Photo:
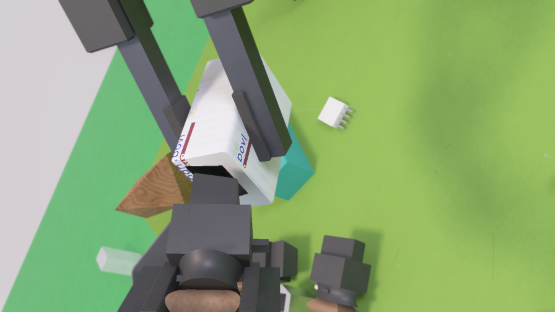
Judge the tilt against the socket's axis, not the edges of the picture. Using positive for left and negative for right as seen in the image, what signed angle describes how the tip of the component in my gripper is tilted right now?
9°

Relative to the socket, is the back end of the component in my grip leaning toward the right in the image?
Yes

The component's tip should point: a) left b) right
b

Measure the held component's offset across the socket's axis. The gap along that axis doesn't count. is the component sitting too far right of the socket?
yes

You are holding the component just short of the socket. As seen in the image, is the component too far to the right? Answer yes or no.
Yes

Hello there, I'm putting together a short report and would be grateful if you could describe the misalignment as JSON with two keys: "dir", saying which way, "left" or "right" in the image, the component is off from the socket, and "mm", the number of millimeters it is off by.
{"dir": "right", "mm": 0.8}

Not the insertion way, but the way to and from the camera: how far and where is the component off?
5.9 mm too close to the camera

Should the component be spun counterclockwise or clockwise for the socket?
Counterclockwise
